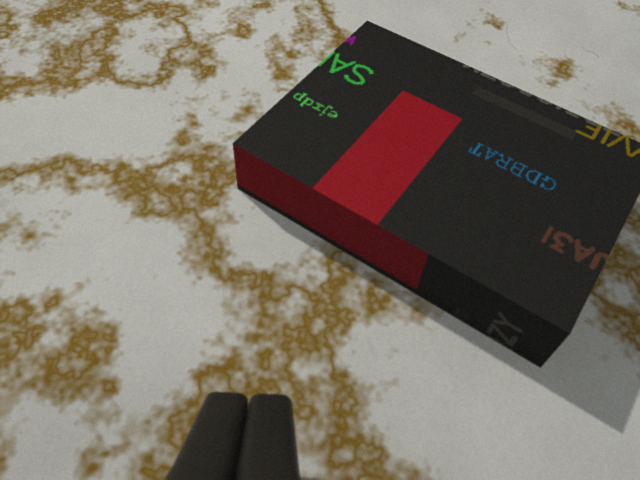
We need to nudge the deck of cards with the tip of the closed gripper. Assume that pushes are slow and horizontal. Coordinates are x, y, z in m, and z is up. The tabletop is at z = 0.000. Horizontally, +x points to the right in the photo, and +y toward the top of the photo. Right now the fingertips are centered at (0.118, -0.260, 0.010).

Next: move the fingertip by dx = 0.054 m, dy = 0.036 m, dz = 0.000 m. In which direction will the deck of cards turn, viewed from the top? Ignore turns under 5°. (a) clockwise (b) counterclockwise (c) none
b
